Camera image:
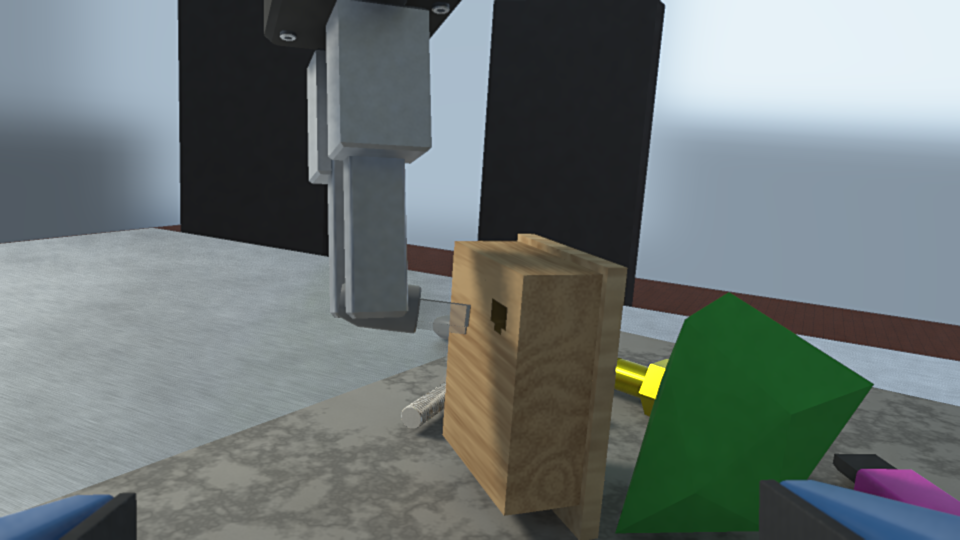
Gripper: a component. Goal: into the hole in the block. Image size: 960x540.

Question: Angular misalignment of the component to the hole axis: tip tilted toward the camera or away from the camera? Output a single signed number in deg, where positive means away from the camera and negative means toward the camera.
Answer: -13
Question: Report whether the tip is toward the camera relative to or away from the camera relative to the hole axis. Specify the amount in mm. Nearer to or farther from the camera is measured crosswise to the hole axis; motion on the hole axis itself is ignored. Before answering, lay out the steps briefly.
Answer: Tip at [467, 316], hole at [498, 314]
Gap along the axis ≈ 10.6 mm
Pushed straight in, it lands at [500, 315]
Its miss has a component of 1.3 px toward the camera
Scale that way ≈ 1.27 px/mm
Offset = 1.3 / 1.27 = 1.0 mm
Answer: toward, 1.0 mm
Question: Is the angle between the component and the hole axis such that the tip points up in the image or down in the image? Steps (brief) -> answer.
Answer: Tip at [467, 316]
30 mm back along its center line: [367, 303]
If it were straight, that would be at [368, 319]
The difference has a component of 16.0 px up in the image
At about 3.45 px/mm, that's 16.0 / 3.45 = 4.6 mm
Its back end leans asin(4.6 / 30) = 9° that way, so its tip points down in the image
Answer: down
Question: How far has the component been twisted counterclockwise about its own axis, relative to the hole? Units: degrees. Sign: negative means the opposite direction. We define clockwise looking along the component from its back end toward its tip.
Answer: 15
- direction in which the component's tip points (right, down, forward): [0.98, 0.13, 0.13]
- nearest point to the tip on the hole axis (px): [466, 315]
